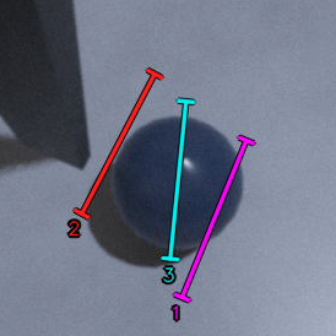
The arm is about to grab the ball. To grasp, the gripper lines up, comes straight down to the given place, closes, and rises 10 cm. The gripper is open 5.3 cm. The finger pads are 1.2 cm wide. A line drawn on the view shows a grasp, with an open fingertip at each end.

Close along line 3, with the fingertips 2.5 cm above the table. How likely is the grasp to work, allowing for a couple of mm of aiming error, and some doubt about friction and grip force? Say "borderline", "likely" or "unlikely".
likely
